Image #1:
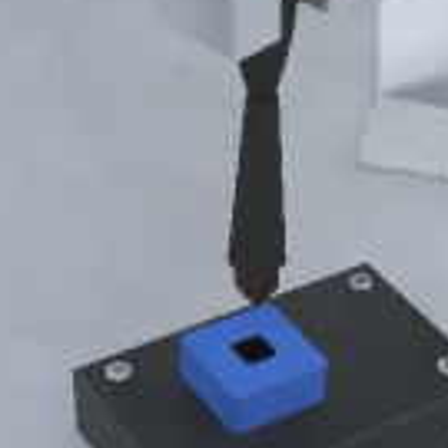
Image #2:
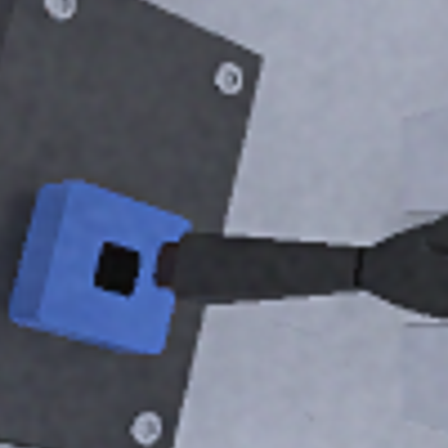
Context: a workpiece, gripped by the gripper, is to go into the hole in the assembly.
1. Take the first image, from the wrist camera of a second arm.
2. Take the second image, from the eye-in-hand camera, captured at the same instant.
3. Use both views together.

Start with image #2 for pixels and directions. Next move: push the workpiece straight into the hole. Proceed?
Not yet. Turn the workpiece 4 degrees clockwise, as seen from its rear end. Then push it straight in.
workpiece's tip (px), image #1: (255, 296)
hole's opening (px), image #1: (254, 349)
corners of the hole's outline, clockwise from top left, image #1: (228, 345), (259, 333), (279, 354), (248, 366)
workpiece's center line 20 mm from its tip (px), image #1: (259, 186)
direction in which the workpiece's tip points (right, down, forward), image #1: [-0.09, 0.72, 0.69]
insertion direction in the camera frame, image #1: [-0.09, 0.72, 0.69]
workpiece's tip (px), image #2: (166, 268)
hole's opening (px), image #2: (118, 269)
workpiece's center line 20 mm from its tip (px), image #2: (273, 268)
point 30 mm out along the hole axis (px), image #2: (271, 268)
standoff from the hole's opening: 0.0106 m
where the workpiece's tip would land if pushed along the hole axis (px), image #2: (117, 269)
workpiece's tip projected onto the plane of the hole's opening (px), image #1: (253, 349)
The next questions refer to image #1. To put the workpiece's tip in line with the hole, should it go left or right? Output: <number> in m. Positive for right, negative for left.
0.0001
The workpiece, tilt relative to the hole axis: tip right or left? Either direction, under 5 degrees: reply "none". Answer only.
none
